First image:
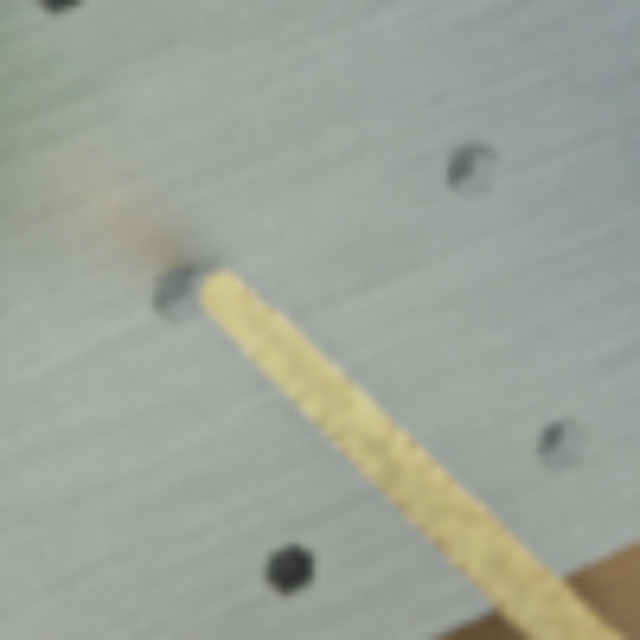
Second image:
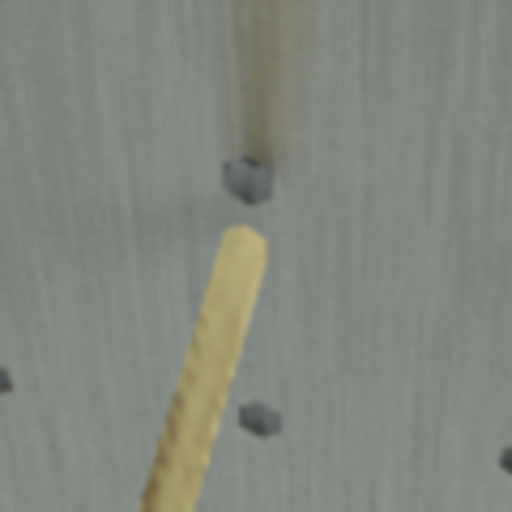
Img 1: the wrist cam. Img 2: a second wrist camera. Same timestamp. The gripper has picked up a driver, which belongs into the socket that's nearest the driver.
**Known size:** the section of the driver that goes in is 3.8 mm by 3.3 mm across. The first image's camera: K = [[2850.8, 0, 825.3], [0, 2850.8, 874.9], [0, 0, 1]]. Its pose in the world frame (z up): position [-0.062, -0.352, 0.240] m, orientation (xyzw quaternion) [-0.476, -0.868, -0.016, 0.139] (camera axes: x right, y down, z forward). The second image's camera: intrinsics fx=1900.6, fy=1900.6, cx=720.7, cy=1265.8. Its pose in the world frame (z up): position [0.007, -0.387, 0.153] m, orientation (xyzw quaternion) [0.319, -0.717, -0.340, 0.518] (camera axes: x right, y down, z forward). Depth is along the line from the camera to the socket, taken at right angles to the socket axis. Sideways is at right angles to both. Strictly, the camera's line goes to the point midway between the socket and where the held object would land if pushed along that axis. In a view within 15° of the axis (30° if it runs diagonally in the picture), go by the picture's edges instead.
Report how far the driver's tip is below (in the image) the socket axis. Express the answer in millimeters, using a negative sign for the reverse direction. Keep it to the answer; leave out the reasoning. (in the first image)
-0.9
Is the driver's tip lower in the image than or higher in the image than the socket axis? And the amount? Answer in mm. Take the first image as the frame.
0.9 mm higher
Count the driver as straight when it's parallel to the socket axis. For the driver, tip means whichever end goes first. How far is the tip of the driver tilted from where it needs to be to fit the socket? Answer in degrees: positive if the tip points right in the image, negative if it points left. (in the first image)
-2°
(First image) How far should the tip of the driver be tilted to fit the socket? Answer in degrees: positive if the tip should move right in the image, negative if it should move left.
+2°
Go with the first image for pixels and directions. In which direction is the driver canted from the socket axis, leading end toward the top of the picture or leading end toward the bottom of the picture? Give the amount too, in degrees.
5° up
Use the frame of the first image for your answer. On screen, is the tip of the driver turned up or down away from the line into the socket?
up
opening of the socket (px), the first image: (181, 294)
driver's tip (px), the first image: (222, 294)
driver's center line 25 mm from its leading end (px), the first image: (344, 413)
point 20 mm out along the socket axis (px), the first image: (264, 365)
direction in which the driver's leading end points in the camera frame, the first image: [-0.49, -0.48, 0.73]
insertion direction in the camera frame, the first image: [-0.47, -0.41, 0.78]
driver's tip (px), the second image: (246, 243)
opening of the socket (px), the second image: (247, 182)
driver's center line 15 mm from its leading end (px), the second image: (206, 376)
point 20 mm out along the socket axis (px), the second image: (216, 363)
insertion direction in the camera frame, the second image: [0.03, -0.92, 0.39]
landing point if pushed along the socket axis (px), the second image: (253, 205)
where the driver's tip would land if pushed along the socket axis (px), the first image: (205, 280)
